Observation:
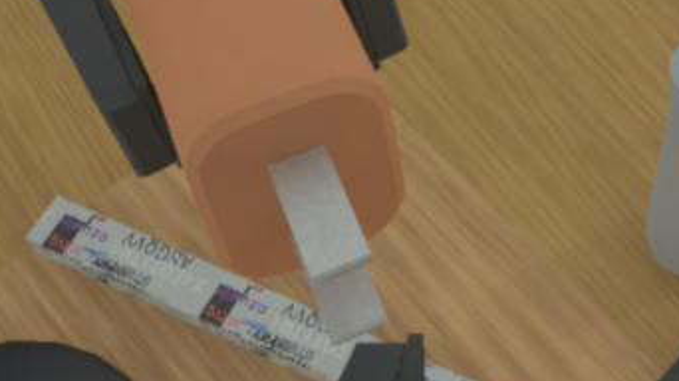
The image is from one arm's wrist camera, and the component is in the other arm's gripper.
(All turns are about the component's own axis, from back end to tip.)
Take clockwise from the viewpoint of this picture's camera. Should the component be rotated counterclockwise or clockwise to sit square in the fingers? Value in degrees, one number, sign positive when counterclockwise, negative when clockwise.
4

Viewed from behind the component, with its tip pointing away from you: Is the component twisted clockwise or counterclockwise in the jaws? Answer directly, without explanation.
Counterclockwise
